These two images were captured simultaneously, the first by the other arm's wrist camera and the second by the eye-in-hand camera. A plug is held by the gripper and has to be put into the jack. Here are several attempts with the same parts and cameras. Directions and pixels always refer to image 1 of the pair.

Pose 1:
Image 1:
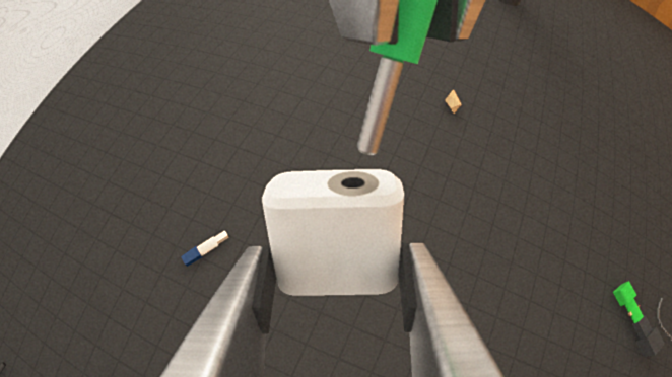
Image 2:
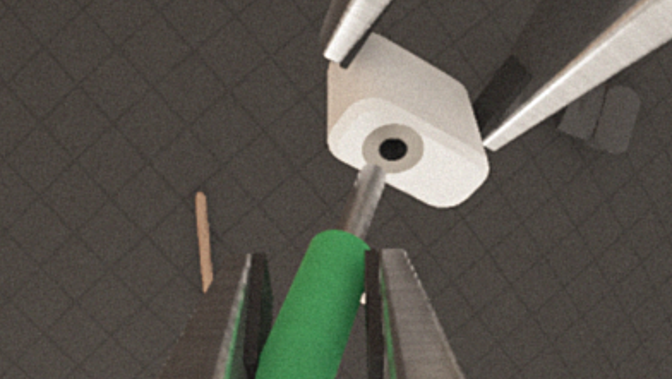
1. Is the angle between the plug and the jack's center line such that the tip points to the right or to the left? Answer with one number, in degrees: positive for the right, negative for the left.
-15
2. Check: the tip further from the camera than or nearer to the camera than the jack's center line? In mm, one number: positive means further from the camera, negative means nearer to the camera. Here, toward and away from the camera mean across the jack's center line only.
+2
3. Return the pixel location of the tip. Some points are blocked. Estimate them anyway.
(366, 152)

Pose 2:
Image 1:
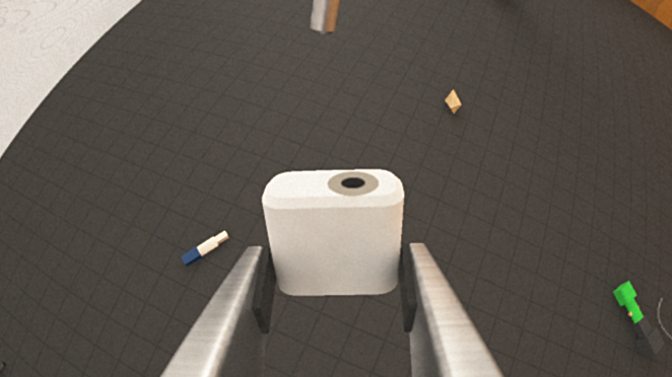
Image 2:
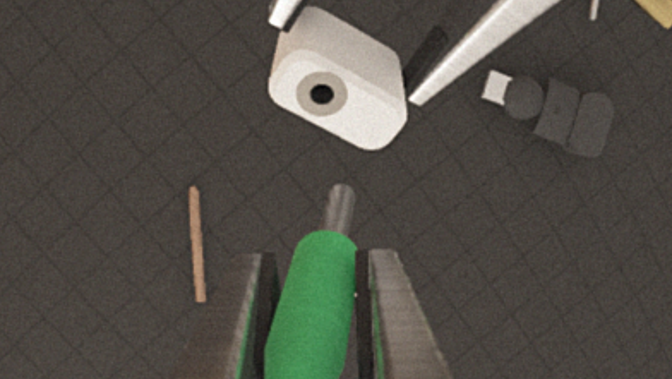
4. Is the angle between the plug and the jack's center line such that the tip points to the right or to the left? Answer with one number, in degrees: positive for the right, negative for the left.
-10
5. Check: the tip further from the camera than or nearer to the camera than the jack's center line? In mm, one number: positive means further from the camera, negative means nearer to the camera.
-1
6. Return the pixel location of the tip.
(322, 31)

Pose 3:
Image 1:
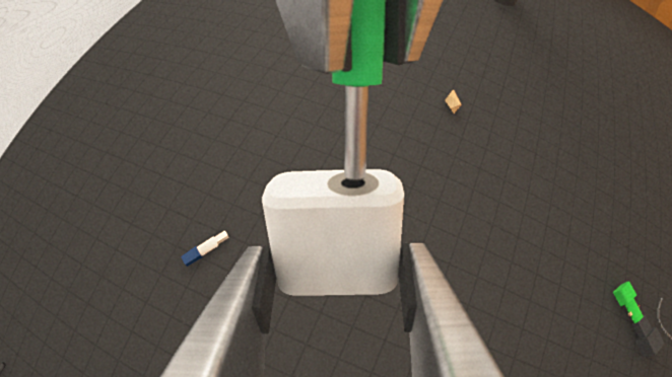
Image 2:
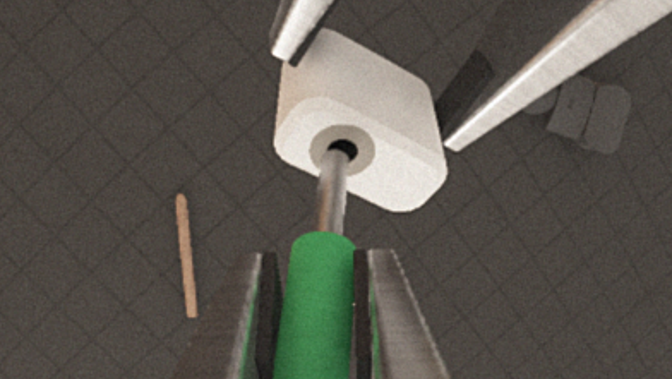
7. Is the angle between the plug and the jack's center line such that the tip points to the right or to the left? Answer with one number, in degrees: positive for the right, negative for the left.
-2
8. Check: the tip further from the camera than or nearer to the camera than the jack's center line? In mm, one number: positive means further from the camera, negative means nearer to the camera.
+1
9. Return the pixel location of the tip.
(355, 178)

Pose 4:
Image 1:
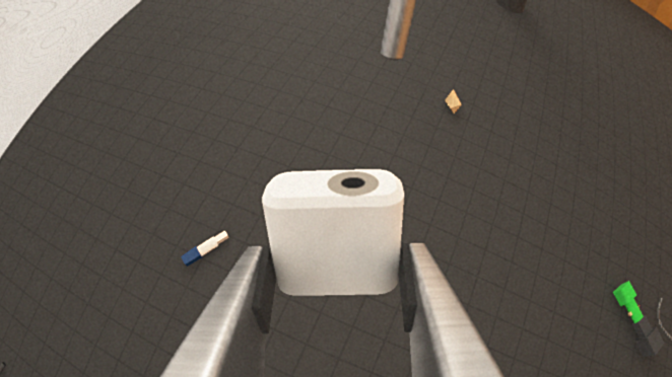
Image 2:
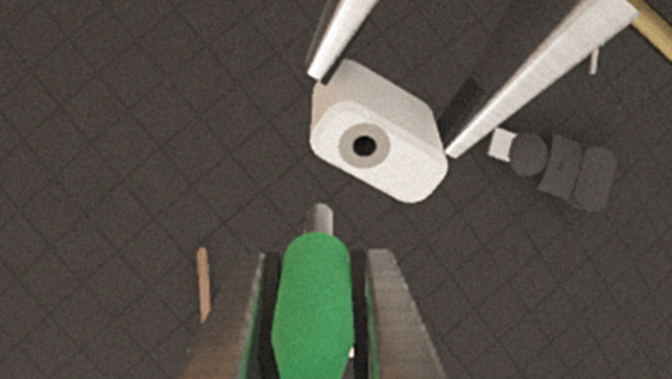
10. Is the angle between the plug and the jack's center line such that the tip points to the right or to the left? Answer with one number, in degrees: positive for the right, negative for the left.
-8
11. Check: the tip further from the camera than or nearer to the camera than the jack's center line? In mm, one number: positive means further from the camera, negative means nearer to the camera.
+4
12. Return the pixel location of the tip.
(391, 57)
